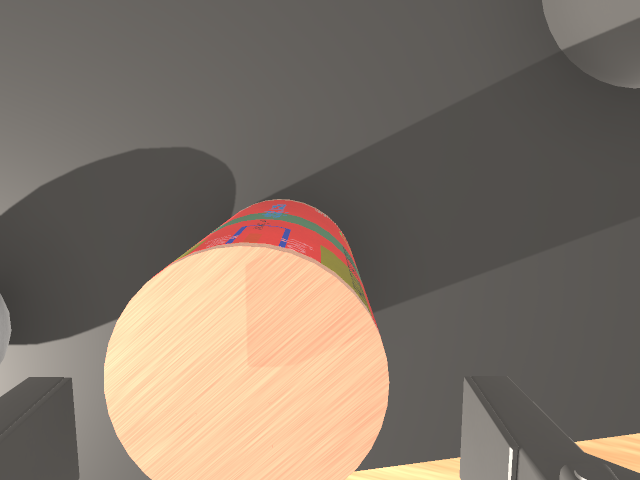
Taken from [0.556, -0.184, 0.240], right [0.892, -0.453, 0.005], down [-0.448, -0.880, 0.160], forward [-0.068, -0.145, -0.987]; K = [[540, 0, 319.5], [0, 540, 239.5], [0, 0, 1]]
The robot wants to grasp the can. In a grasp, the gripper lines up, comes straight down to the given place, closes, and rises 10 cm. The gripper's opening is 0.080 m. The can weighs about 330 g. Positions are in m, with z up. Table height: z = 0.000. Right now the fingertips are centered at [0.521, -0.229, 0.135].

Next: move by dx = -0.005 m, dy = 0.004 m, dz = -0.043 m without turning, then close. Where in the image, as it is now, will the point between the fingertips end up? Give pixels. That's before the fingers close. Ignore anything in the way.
[260, 347]

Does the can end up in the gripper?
Yes.

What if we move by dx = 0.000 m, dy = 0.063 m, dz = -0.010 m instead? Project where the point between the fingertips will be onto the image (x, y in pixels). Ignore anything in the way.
[134, 156]

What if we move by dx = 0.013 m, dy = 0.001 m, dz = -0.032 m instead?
[321, 342]
